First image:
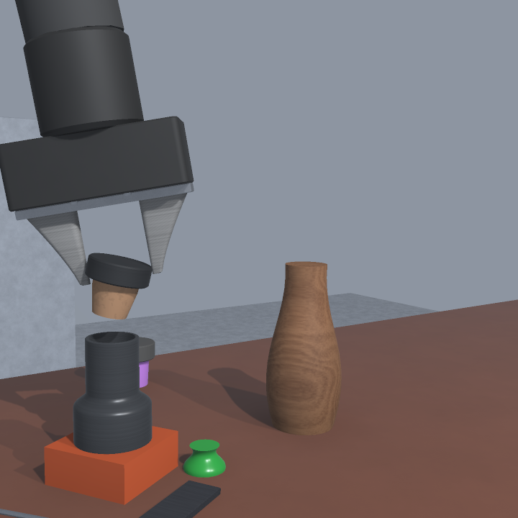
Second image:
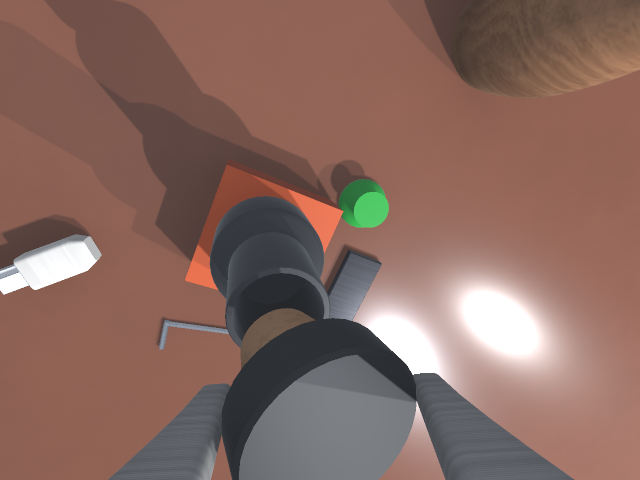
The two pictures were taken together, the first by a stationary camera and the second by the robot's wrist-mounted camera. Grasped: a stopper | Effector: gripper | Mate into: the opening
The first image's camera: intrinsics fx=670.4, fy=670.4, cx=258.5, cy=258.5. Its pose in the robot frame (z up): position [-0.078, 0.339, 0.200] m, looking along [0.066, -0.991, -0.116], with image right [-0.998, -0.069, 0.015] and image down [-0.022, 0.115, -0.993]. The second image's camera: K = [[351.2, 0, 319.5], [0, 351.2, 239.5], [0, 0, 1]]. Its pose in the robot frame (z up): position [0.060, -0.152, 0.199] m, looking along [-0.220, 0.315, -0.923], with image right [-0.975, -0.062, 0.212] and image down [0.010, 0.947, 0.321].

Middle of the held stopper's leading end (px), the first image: (109, 314)
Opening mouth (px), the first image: (112, 337)
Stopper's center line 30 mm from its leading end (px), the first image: (119, 270)
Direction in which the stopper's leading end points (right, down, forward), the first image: [-0.23, 0.97, 0.10]
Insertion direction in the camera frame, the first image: [-0.01, 0.99, 0.12]
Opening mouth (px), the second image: (279, 315)
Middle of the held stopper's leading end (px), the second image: (279, 343)
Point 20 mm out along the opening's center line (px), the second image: (287, 352)
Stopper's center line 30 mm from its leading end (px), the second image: (323, 417)
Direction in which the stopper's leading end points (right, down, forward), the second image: [-0.42, -0.29, 0.86]
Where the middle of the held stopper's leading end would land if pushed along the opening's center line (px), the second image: (274, 316)
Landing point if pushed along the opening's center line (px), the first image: (109, 337)
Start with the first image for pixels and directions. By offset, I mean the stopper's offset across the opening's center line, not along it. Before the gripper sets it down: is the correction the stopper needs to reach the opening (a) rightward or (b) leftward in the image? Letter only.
a
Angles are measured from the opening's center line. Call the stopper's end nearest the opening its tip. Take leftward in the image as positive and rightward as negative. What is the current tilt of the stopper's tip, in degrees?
13°
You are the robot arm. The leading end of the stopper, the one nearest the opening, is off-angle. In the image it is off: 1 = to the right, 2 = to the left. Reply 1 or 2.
2
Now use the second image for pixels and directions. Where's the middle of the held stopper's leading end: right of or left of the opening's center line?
Left
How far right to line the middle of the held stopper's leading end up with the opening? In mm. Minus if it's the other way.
1.7
